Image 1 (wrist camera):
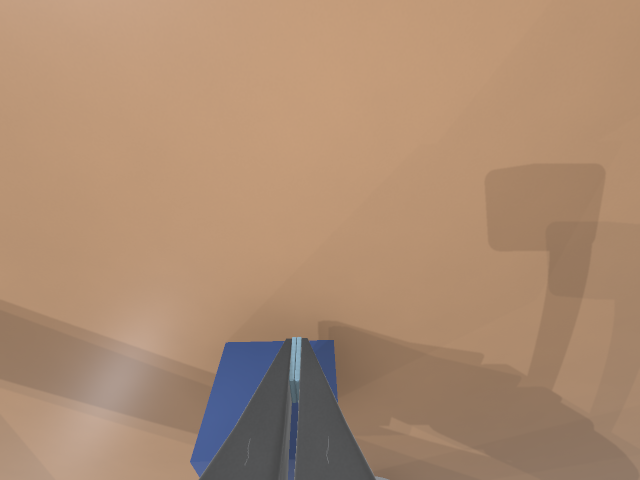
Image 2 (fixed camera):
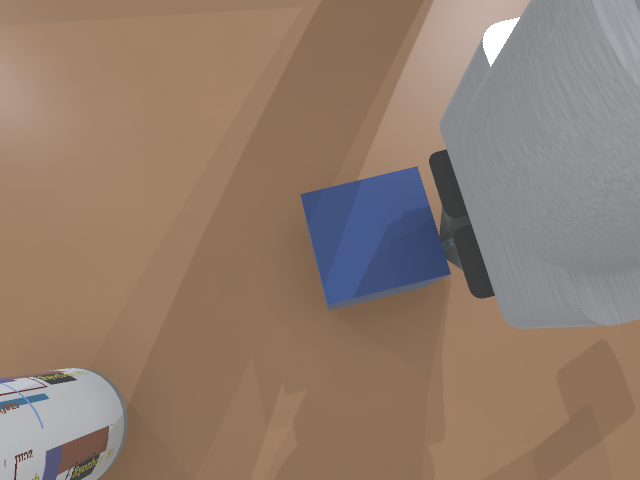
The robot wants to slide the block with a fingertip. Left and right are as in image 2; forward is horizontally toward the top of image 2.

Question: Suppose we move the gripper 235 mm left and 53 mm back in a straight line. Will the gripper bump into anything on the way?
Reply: Yes
